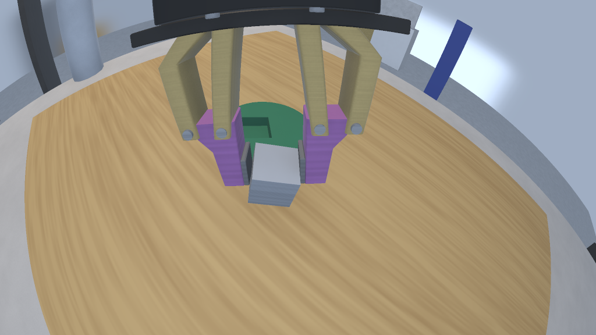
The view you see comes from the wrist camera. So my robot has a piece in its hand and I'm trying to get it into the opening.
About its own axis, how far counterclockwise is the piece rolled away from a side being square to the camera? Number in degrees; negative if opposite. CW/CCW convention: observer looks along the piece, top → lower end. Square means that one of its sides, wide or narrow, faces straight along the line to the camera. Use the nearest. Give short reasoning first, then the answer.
Across its lower end, its midline runs from (249, 185) to (288, 189)
Square to the camera, that would run from (250, 181) to (288, 193)
So it's rolled about 13° counterclockwise
=> 13
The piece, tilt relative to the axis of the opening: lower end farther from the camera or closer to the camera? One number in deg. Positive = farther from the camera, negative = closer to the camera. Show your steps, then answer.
If it were straight, the piece would be seen about 36° from end-on
It's seen about 33° from end-on
Its top leans 36 - 33 = 3° closer to the camera, so its lower end points farther from the camera
=> 3
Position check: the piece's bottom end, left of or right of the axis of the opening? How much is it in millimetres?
12.7 mm right
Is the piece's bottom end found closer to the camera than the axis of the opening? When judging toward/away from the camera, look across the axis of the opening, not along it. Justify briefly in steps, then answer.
Lower end at (269, 187), opening at (253, 127)
Gap along the axis ≈ 3.0 mm
Pushed straight in, it lands at (268, 190)
Its miss has a component of 61.6 px closer to the camera
Scale that way ≈ 1.14 px/mm
Offset = 61.6 / 1.14 = 54.0 mm
=> yes
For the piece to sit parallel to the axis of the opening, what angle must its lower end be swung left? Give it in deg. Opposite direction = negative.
-5
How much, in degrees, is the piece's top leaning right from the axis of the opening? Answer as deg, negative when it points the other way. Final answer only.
5
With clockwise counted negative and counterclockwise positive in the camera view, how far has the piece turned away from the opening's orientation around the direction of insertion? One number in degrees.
-8°
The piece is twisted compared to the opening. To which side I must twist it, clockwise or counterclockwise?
Counterclockwise
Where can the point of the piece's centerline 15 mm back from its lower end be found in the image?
(274, 171)
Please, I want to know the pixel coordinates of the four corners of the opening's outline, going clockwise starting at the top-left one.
(236, 117), (268, 117), (271, 137), (237, 138)
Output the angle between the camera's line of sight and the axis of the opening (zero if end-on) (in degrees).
51
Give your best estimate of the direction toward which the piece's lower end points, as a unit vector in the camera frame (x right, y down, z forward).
[-0.25, 0.59, 0.77]
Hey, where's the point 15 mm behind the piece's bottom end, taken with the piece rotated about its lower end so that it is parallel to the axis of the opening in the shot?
(271, 169)
